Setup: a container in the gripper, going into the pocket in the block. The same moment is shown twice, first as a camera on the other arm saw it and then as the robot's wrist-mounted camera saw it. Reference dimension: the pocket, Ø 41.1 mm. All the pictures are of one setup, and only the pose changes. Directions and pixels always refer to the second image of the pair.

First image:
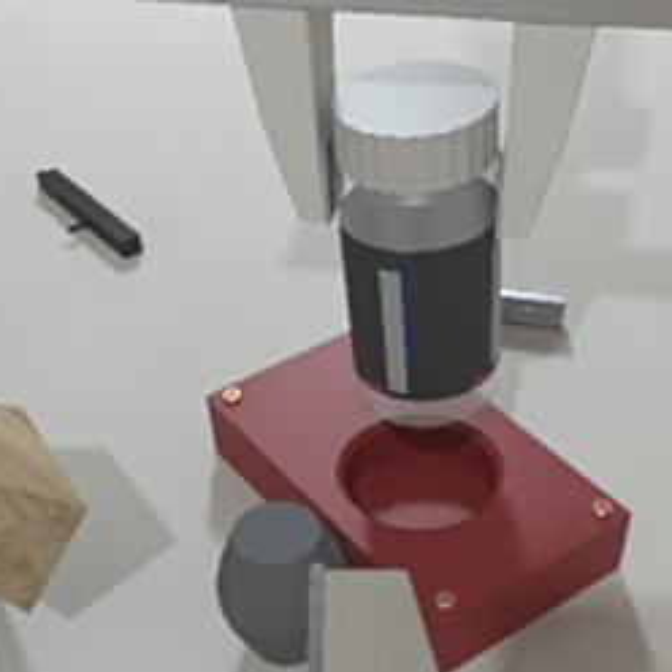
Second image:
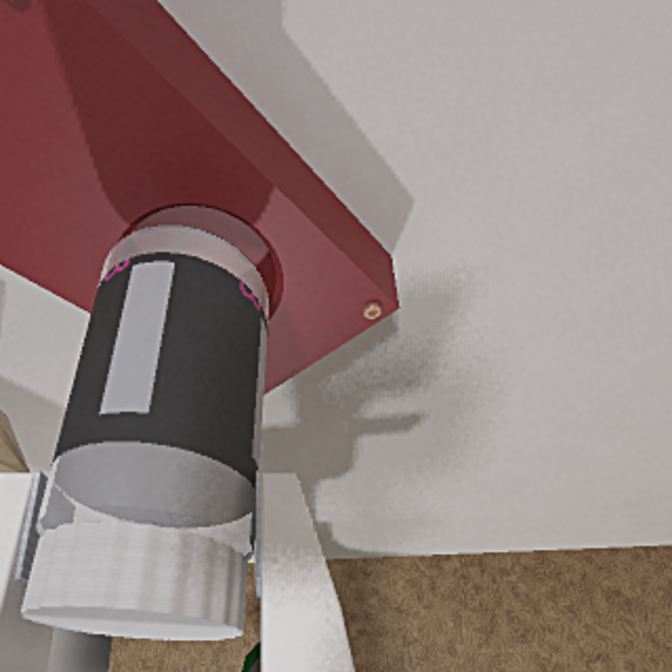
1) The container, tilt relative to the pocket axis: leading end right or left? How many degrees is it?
Right, 3.0°

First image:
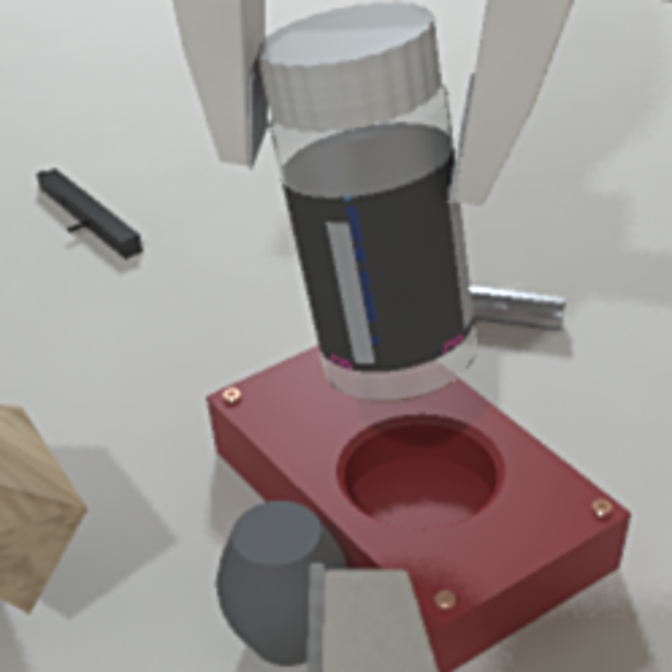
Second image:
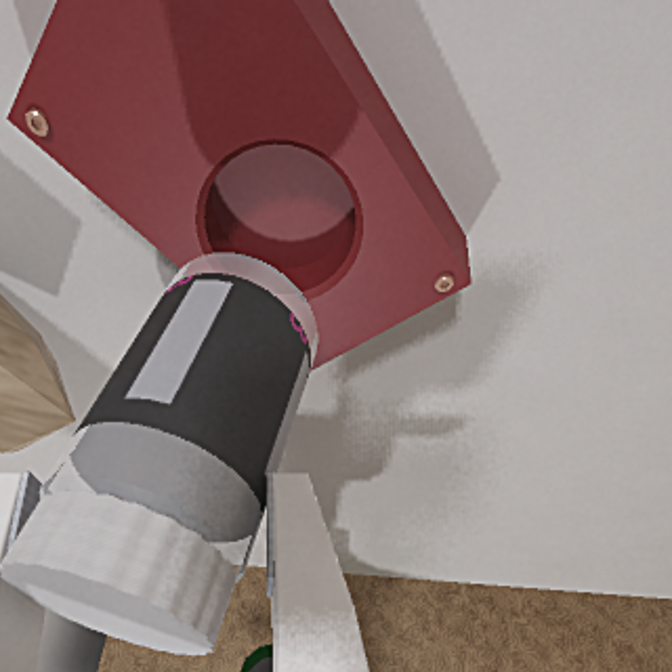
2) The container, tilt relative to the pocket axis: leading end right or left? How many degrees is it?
Right, 9.7°
